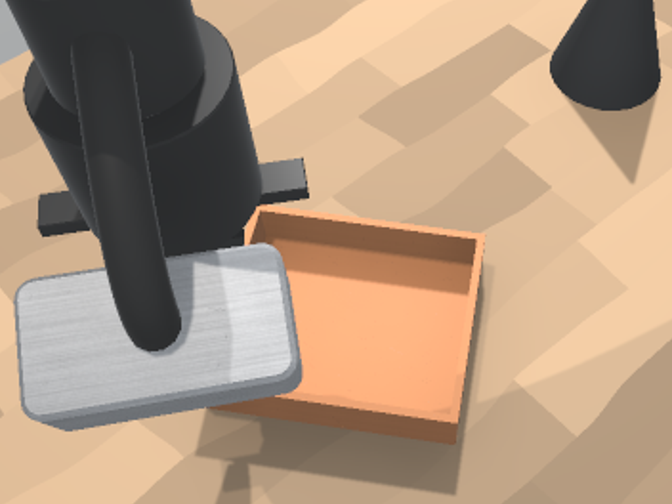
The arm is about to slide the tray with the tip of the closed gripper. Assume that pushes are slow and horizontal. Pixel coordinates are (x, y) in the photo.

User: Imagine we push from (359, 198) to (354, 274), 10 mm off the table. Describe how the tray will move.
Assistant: It slides along with almost no turn.
